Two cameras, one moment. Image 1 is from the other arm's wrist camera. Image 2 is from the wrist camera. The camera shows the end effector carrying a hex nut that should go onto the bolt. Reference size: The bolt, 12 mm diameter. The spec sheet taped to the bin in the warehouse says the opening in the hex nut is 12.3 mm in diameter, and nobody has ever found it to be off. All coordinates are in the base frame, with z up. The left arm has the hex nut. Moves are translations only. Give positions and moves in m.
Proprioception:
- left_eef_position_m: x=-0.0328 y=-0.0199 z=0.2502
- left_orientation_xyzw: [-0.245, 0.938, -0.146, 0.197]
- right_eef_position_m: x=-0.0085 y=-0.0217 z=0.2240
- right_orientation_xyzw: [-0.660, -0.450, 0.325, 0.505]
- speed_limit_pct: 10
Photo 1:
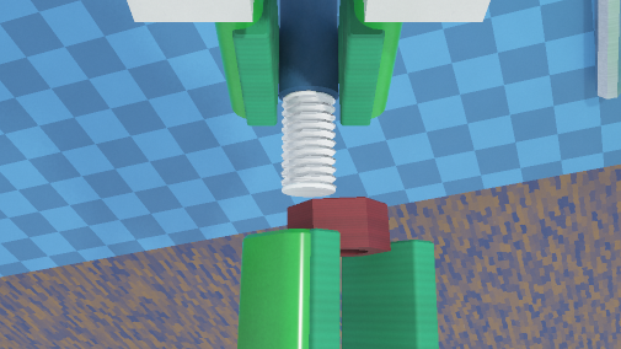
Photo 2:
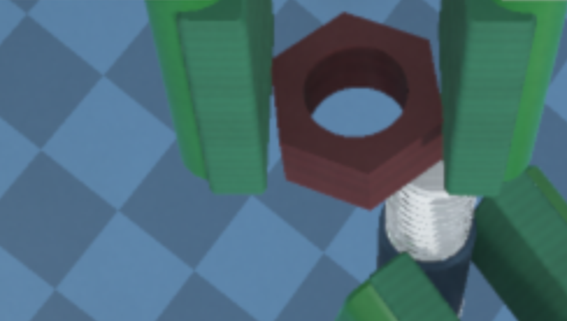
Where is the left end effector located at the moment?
x=-0.0328 y=-0.0199 z=0.2502
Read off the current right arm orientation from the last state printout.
[-0.660, -0.450, 0.325, 0.505]
